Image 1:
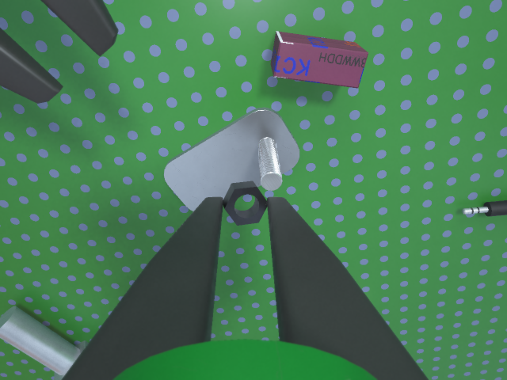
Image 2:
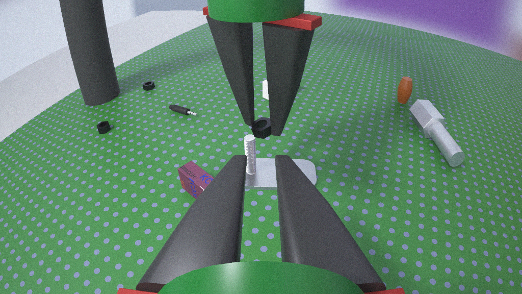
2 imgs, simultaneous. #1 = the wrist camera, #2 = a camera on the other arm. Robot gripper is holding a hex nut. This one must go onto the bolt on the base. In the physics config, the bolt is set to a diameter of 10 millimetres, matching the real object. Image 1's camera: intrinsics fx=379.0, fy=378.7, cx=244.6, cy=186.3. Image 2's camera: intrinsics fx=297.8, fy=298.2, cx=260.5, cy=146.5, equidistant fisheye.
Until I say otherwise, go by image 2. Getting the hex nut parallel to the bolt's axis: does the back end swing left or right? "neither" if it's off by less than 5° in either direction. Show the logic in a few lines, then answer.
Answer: Leading end at (264, 131)
10 mm back along its center line: (260, 122)
If it were straight, that would be at (264, 121)
The difference has a component of 3.5 px left
At about 1.26 px/mm, that's 3.5 / 1.26 = 2.8 mm
Its back end leans asin(2.8 / 10) = 16° that way, so its leading end points right
=> right

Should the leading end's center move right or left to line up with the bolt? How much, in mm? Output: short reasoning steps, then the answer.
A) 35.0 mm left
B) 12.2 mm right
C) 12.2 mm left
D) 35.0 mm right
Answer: Leading end at (264, 131), bolt at (249, 137)
Gap along the axis ≈ 8.6 mm
Pushed straight on, it lands at (264, 140)
Its miss has a component of 14.5 px right
Scale that way ≈ 1.19 px/mm
Offset = 14.5 / 1.19 = 12.2 mm
=> C

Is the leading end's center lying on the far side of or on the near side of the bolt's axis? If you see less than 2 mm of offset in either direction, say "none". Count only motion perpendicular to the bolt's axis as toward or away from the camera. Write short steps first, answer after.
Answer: Image 2: leading end at (264, 131), bolt at (249, 137)
Image 1: leading end at (243, 199), bolt at (271, 181)
Let g be the gap along the axis, d the offset away from image 2's camera, and s the offset to the right in image 2
s ≈ 12.2 mm
In image 2 it looks 4.1 mm out along the axis: 0.82 g + 0.58 d - 0.02 s = 4.1
In image 1 it looks -12.8 mm across the axis (right is positive): 0.49 d - 0.87 s = -12.8
Solving: g = 8.5 mm, d = -4.5 mm
=> near side
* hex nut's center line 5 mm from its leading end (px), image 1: (245, 203)
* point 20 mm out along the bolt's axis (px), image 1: (274, 207)
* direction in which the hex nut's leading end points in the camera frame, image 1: [-0.18, -0.30, 0.94]
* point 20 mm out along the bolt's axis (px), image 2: (248, 117)
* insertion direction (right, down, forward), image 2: [0.01, 0.80, 0.60]
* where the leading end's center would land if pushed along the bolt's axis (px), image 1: (243, 189)

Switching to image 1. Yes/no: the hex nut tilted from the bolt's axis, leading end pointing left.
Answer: yes
